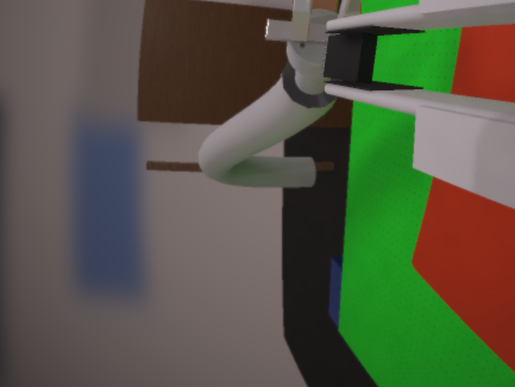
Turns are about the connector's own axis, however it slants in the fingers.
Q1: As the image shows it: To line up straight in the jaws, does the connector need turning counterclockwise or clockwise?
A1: counterclockwise
